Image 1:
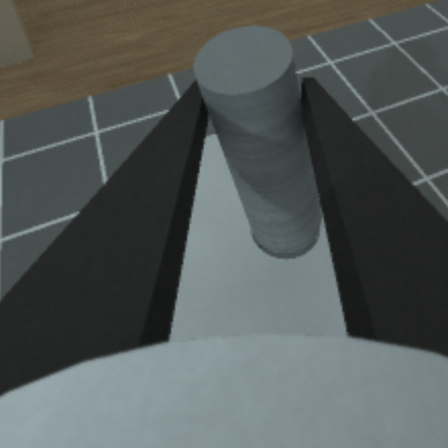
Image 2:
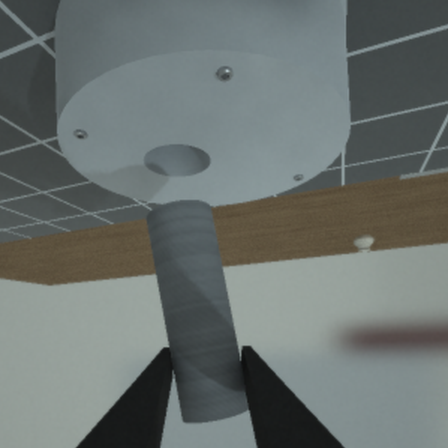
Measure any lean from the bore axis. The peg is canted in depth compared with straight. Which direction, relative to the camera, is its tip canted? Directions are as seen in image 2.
Away from the camera
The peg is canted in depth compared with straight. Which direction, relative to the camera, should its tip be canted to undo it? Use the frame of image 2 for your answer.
Toward the camera
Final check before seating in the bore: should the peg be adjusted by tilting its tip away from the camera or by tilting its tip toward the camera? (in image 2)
It should be adjusted by tilting its tip 3° toward the camera.
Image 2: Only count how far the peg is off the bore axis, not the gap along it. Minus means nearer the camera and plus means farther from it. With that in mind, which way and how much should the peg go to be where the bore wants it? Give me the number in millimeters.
+14.0 mm
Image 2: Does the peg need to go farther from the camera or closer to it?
Farther from the camera, by 14.0 mm.
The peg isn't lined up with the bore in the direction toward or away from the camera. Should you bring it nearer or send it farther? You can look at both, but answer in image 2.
Farther
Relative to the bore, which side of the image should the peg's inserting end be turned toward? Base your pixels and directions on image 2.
Right
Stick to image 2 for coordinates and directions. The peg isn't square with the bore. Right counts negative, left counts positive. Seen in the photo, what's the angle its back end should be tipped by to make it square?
8°
